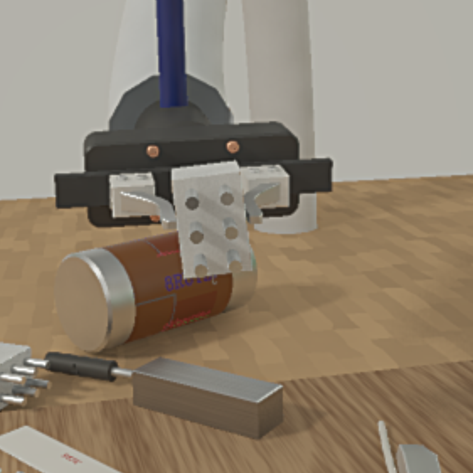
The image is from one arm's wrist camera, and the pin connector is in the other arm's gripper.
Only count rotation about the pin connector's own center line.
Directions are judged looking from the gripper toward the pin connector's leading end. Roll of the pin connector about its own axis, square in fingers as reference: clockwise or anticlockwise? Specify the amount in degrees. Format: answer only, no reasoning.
Clockwise, 5 degrees
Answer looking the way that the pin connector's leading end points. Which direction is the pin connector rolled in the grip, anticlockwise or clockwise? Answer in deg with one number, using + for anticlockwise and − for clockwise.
-5
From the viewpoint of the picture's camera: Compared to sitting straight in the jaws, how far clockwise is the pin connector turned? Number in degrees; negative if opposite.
-5
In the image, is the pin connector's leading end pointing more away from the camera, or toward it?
Toward
